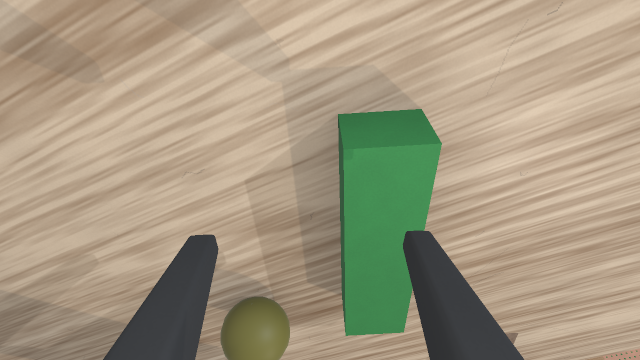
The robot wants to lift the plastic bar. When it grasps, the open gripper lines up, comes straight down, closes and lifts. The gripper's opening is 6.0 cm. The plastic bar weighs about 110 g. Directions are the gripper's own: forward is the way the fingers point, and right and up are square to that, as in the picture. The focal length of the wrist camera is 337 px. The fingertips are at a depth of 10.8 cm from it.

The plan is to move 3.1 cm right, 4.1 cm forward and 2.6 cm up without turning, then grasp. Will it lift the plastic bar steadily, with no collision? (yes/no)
no
